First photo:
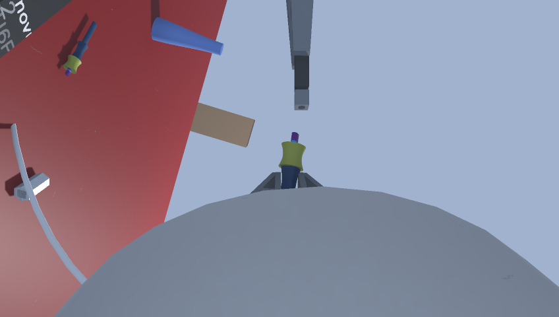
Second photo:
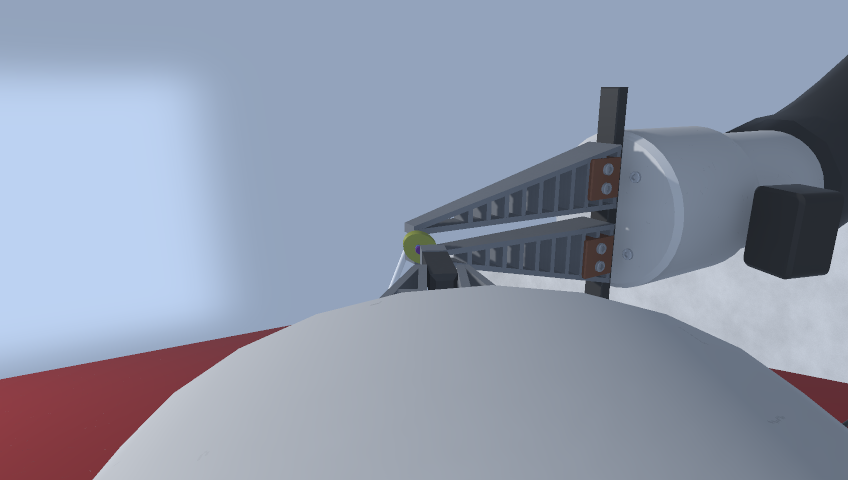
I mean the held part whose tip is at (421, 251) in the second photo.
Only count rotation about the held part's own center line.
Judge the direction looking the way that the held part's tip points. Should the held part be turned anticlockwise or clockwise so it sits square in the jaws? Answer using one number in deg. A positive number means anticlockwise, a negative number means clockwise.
-27
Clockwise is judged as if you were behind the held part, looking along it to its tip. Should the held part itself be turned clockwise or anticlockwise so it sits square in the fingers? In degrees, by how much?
27° clockwise
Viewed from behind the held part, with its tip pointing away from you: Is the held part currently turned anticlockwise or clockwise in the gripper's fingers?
Anticlockwise
